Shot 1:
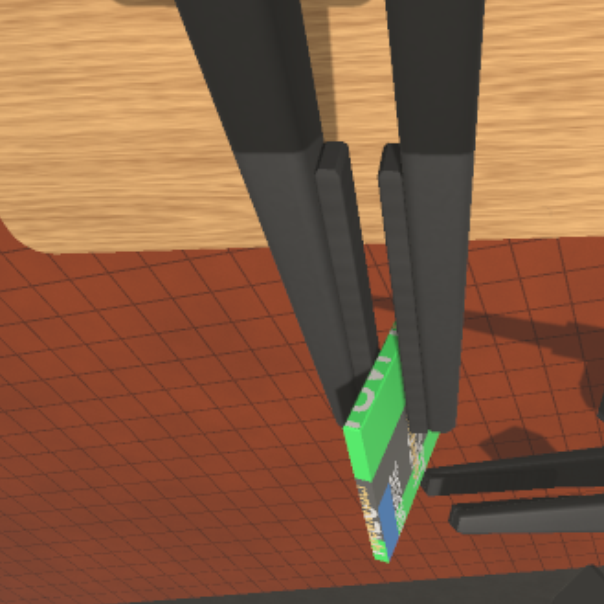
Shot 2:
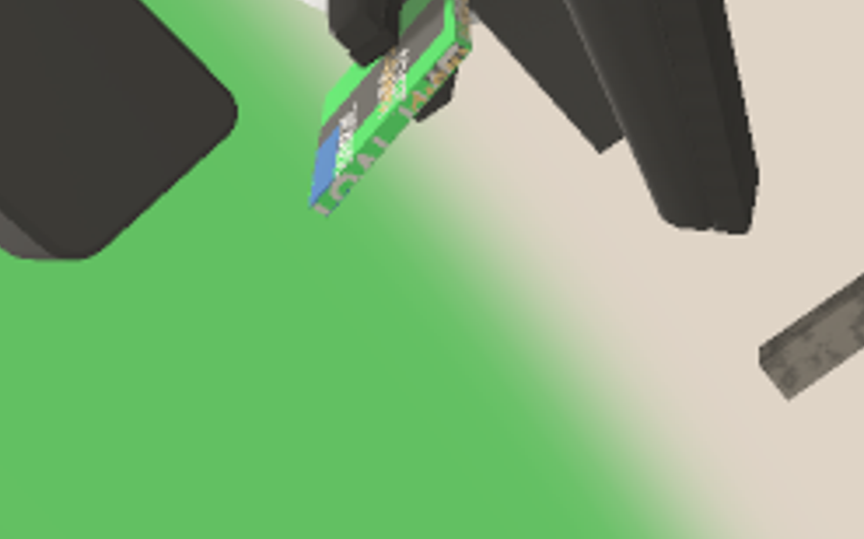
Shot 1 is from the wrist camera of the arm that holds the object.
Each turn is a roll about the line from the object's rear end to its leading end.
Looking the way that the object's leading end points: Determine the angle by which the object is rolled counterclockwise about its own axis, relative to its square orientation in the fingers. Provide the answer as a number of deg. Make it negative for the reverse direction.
-13.6

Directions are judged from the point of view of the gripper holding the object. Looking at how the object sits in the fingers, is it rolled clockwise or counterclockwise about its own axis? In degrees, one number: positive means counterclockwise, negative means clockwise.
-13.6

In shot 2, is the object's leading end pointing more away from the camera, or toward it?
toward
